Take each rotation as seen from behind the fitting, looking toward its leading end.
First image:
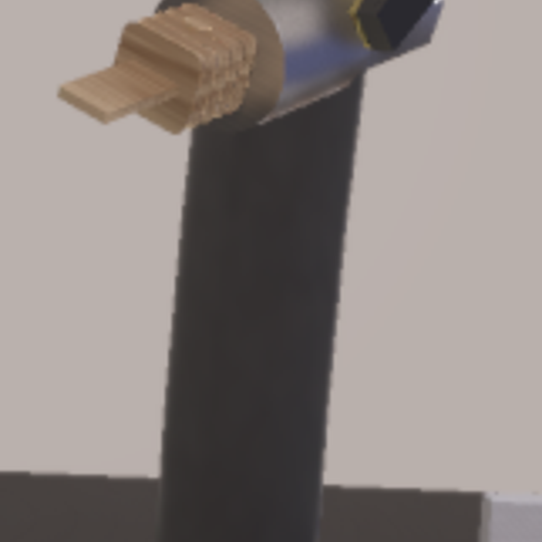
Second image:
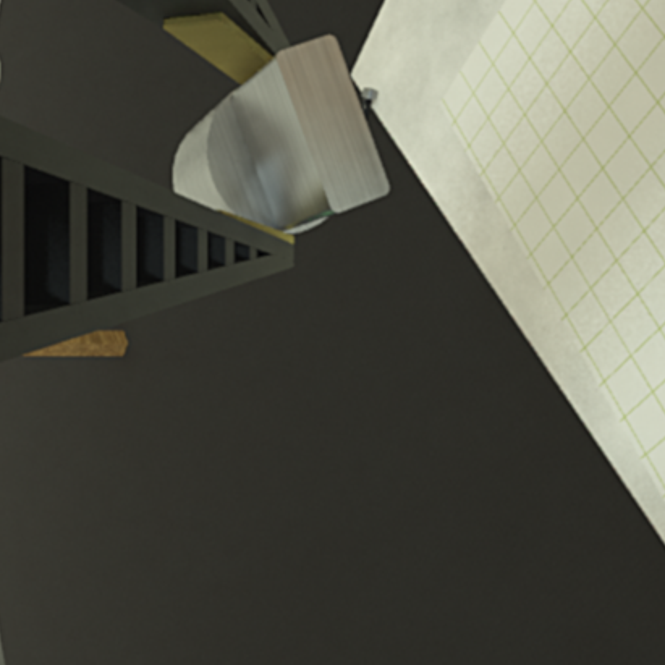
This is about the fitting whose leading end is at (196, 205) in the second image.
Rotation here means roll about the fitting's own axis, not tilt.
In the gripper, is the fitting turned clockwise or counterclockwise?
counterclockwise

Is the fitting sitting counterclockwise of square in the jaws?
yes

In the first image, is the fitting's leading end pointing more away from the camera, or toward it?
toward
